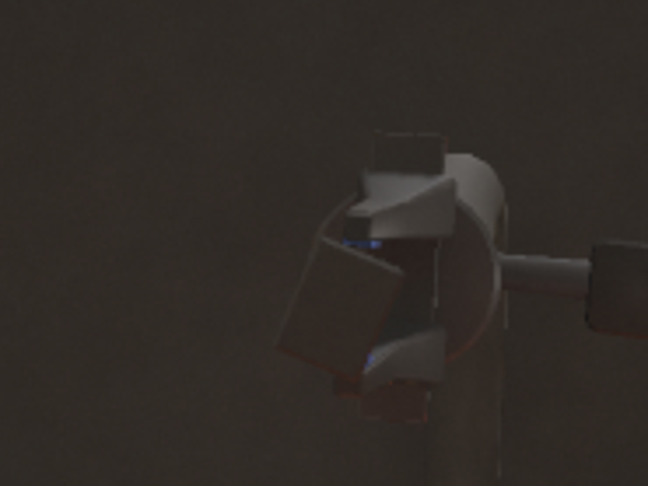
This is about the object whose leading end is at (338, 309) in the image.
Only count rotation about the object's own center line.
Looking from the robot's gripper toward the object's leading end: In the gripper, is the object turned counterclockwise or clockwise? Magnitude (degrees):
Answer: 20° counterclockwise
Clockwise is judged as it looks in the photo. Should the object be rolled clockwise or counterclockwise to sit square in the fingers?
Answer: Counterclockwise
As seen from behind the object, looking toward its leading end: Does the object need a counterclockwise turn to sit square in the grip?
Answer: No
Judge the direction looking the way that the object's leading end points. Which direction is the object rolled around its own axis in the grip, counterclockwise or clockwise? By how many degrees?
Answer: 20° counterclockwise
